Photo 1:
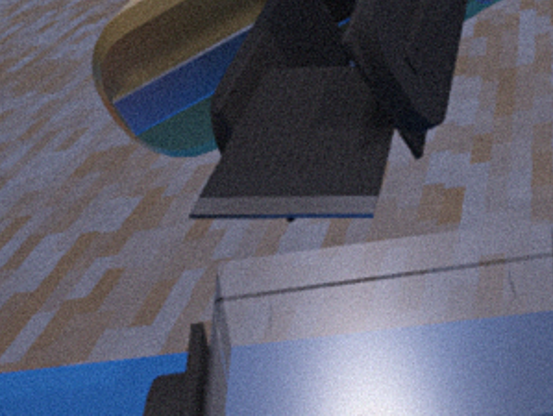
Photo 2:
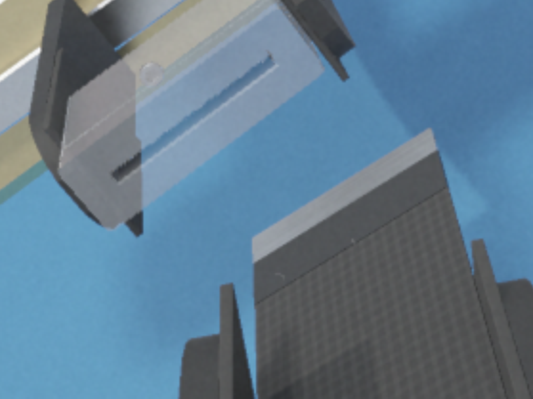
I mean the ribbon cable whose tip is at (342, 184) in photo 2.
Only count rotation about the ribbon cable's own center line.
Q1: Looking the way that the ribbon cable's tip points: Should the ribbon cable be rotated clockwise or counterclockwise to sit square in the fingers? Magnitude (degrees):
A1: Clockwise, 26.8°
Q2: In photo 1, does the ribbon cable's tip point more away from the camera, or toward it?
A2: Toward
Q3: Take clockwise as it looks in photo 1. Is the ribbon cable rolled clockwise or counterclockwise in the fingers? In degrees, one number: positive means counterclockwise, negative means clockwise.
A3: -26.8
